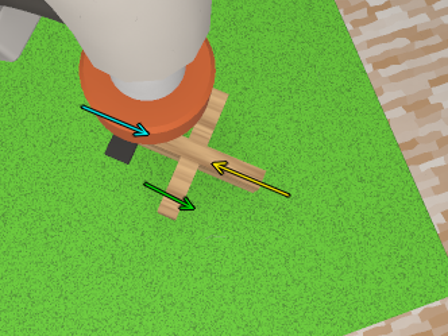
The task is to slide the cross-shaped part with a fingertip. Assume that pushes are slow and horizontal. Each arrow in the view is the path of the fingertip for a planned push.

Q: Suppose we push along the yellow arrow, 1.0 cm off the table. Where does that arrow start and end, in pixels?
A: From (288, 195) to (213, 163)

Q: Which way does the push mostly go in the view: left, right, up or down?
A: left

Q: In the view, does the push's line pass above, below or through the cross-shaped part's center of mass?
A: Through it

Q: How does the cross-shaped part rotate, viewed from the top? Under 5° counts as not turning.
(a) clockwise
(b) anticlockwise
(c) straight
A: c
